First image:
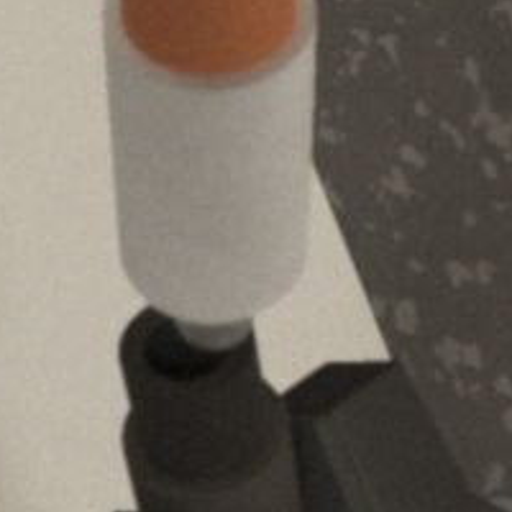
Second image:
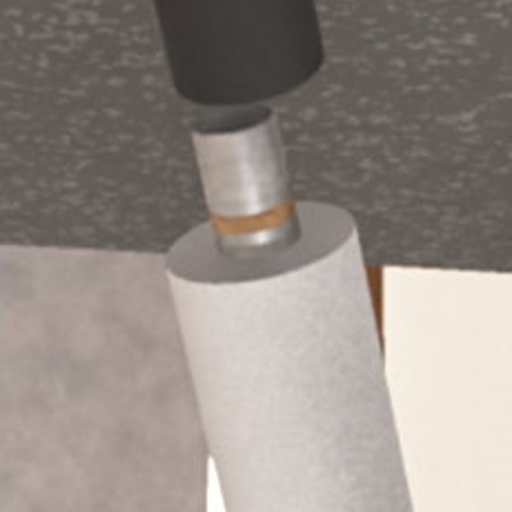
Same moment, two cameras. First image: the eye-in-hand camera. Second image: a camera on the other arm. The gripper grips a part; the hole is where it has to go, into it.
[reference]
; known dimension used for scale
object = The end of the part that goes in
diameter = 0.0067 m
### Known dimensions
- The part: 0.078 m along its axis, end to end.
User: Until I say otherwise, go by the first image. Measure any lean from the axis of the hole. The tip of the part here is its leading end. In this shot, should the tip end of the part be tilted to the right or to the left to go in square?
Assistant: It should be tilted to the right.

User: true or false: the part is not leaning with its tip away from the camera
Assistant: false

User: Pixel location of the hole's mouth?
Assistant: [186, 343]

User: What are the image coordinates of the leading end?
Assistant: [215, 317]

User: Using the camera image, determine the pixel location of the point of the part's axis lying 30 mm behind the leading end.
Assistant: [210, 81]

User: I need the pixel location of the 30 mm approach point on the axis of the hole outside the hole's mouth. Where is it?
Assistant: [132, 81]

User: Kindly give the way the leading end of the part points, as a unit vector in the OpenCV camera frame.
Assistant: [0.00, 0.70, 0.72]

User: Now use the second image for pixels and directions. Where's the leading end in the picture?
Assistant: [232, 119]

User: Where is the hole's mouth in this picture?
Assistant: [248, 67]

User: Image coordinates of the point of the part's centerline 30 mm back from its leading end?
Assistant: [308, 464]

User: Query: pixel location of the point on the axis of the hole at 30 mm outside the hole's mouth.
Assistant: [318, 380]

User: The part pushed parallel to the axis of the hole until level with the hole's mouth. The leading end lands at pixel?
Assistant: [224, 84]

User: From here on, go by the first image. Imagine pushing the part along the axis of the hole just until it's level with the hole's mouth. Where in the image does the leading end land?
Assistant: [219, 341]
